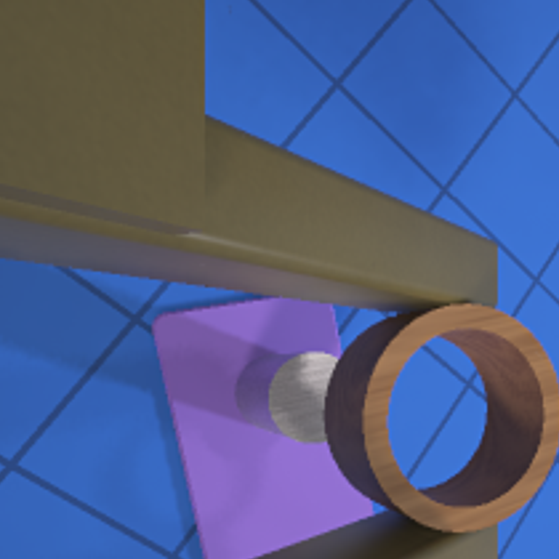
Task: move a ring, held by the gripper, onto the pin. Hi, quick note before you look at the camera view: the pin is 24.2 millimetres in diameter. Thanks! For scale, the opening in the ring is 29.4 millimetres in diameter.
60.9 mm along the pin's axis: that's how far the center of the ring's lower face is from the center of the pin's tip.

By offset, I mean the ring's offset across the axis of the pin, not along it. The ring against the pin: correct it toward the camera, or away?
toward the camera
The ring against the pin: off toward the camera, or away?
away
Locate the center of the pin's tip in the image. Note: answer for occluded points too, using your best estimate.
[314, 397]
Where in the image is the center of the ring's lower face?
[419, 411]
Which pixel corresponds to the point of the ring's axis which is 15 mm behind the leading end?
[457, 416]
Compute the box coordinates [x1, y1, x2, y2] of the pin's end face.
[268, 352, 358, 443]
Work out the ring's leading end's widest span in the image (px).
198 px
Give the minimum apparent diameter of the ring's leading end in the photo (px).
179 px
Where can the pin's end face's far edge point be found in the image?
[358, 403]
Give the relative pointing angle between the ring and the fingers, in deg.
54 deg
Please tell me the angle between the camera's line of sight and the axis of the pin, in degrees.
17 deg
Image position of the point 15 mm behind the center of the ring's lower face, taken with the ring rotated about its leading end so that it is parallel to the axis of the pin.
[457, 416]
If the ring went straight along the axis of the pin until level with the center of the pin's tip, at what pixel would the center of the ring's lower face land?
[321, 397]
